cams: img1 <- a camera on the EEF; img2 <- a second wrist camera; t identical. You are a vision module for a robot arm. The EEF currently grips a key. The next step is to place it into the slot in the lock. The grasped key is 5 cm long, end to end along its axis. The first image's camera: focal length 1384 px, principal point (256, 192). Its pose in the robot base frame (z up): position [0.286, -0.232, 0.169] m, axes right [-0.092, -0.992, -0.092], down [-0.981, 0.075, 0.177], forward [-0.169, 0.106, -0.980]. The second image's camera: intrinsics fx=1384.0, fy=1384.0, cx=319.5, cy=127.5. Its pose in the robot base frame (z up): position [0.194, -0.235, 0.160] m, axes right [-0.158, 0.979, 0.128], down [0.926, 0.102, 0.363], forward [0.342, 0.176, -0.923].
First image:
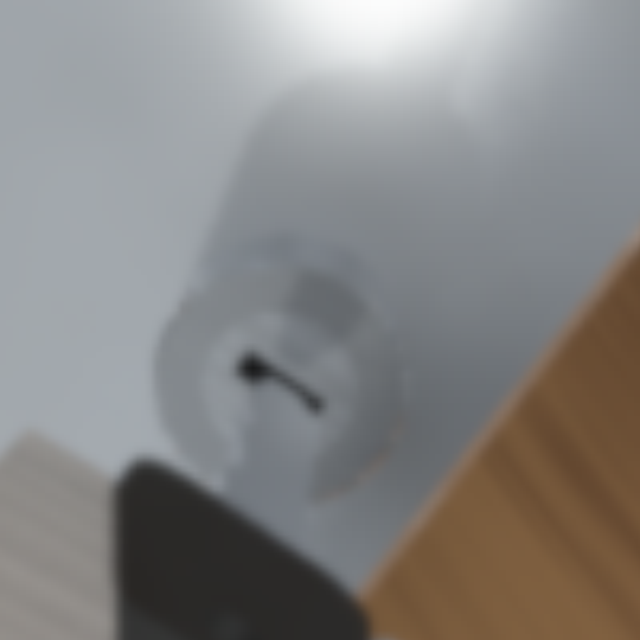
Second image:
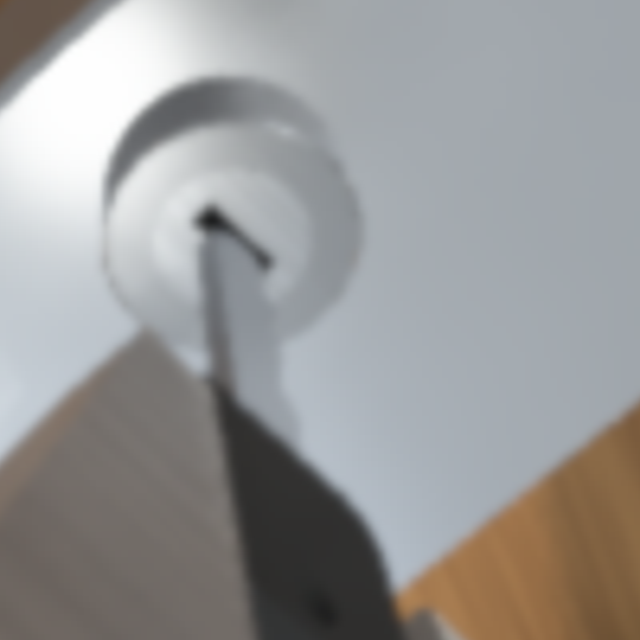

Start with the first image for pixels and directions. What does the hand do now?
It's lined up and straight, so guide it straight in.
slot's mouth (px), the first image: (279, 387)
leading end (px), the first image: (277, 395)
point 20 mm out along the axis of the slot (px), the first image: (259, 469)
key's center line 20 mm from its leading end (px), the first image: (257, 480)
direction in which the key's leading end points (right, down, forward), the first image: [0.09, -0.18, 0.98]
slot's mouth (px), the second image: (233, 242)
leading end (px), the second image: (235, 253)
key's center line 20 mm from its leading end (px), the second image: (254, 373)
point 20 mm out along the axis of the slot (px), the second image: (251, 358)
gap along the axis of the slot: 2.2 mm
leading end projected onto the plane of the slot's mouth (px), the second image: (233, 242)
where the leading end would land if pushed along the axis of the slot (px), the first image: (279, 387)
